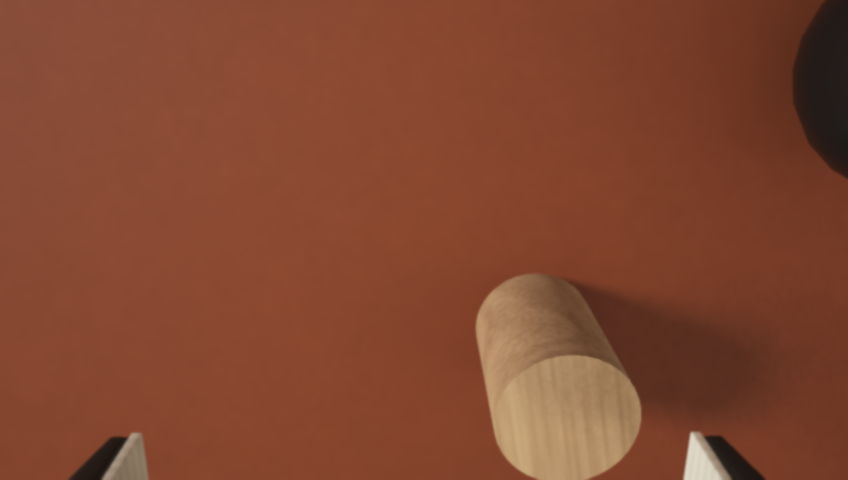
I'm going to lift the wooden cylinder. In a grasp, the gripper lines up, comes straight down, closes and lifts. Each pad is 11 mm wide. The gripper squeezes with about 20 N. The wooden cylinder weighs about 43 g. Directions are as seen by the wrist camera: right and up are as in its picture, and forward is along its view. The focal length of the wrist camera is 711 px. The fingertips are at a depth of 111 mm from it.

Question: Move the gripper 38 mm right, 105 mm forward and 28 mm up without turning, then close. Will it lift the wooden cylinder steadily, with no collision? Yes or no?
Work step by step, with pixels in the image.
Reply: Open fingertips: (408, 262) and (683, 262)
Their height above the table: 22 mm
Way in: clear.
Between the pads: nothing. They close 7 mm to the side of it.
Answer: No
